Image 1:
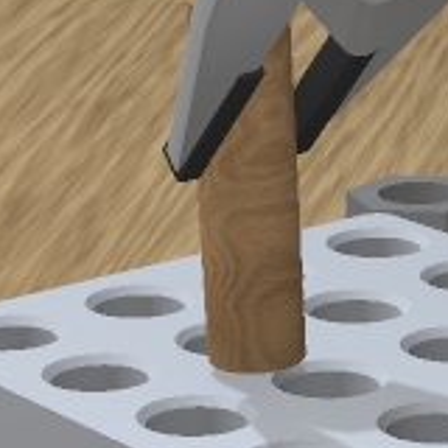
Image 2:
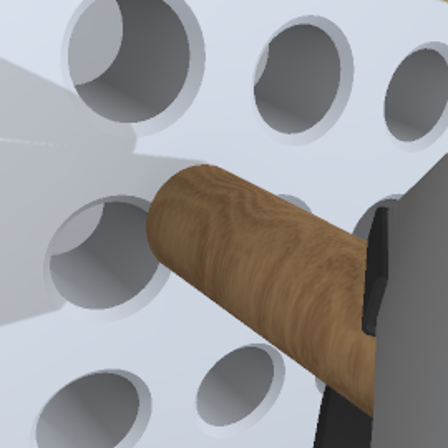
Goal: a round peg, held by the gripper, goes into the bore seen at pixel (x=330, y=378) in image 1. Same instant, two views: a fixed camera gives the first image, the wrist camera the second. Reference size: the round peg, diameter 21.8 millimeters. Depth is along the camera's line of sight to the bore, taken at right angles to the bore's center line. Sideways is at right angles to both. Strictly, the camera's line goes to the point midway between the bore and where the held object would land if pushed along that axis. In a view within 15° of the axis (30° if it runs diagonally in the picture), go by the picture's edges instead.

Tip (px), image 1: (257, 356)
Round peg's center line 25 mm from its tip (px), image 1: (251, 248)
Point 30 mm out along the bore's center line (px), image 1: (329, 246)
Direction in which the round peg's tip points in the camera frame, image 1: [0.06, 0.89, 0.44]
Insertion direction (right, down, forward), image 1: [0.03, 0.91, 0.42]
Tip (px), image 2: (198, 219)
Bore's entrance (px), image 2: (113, 261)
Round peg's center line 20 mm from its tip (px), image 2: (258, 256)
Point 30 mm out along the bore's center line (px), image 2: (197, 336)
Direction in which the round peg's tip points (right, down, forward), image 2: [-0.66, -0.39, 0.64]
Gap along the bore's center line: 3 mm
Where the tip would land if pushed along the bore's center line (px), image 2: (189, 213)
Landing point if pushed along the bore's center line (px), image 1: (257, 370)
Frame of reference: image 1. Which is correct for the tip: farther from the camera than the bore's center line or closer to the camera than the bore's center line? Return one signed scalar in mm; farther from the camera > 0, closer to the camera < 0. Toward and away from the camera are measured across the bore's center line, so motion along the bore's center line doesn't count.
6
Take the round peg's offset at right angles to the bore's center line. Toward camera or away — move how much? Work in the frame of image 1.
6 mm toward the camera.
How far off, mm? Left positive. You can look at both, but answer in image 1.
16 mm
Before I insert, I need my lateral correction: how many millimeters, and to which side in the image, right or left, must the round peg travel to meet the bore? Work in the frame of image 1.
16 mm, right
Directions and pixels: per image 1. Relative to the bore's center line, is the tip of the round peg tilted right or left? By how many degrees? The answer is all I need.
2° right
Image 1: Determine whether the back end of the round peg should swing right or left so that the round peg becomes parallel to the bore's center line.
Right
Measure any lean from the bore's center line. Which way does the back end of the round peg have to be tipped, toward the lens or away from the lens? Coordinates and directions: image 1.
Away from the lens
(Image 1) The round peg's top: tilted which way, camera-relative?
Toward the camera.
